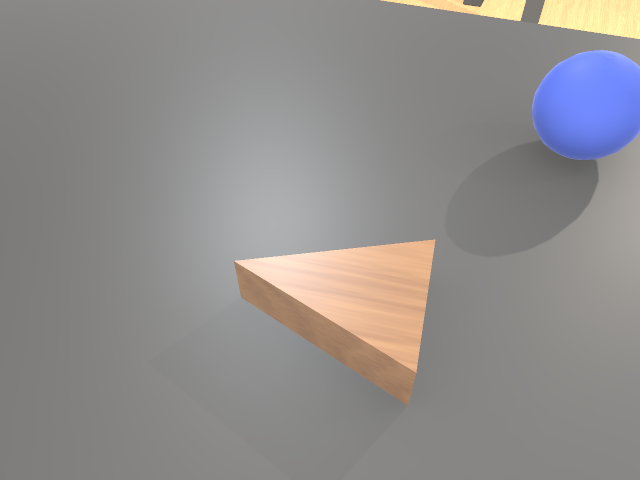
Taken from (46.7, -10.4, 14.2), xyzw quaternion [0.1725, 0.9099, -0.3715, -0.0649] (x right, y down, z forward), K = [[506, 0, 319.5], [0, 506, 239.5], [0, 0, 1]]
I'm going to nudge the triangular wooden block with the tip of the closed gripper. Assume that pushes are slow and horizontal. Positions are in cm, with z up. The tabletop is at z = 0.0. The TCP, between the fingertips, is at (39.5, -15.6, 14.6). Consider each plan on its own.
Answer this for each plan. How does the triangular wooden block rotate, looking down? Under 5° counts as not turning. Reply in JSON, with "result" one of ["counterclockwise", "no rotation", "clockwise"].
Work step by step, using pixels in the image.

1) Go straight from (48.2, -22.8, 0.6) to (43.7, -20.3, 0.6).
Center of mass: (358, 304)
Path: (155, 286) to (302, 303)
The line of the push goes through the center of mass.
The fingertip meets that side 62° from head-on, so it slides along it, and the force ends up left of the center of mass.
That turns it clockwise.
Answer: {"result": "clockwise"}

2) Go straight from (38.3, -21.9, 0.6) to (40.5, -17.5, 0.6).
Center of mass: (358, 304)
Path: (419, 230) to (429, 340)
Looking along the push, its line passes 2.3 cm left of the center of mass.
Pushing on the left turns it clockwise.
Answer: {"result": "clockwise"}

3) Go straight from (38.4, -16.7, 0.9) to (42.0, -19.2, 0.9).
Center of mass: (358, 304)
Path: (501, 332) to (361, 307)
The line of the push goes through the center of mass.
That leaves almost no lever to turn it.
Answer: {"result": "no rotation"}

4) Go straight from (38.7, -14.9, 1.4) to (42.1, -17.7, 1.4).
Center of mass: (358, 304)
Path: (535, 379) to (380, 337)
Looking along the push, its line passes 1.3 cm left of the center of mass.
Pushing on the left turns it clockwise.
Answer: {"result": "clockwise"}

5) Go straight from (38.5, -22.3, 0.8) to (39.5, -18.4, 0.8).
Center of mass: (358, 304)
Path: (411, 219) to (443, 304)
Looking along the push, its line passes 2.8 cm left of the center of mass.
Pushing on the left turns it clockwise.
Answer: {"result": "clockwise"}
